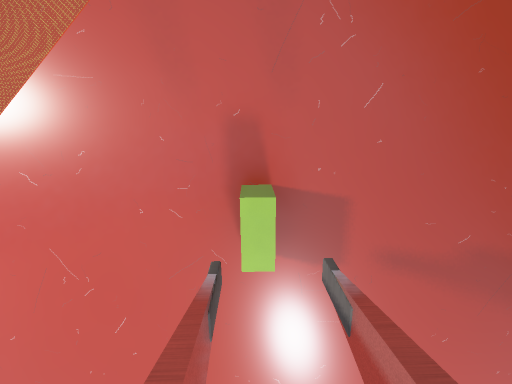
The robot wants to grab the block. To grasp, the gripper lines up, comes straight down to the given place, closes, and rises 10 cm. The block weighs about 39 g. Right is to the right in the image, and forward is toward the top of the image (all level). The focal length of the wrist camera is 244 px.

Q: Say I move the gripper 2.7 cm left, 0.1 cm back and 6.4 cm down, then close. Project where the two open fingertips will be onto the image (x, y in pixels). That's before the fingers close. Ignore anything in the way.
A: (196, 226) and (264, 224)

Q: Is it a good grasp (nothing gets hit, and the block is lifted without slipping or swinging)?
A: No
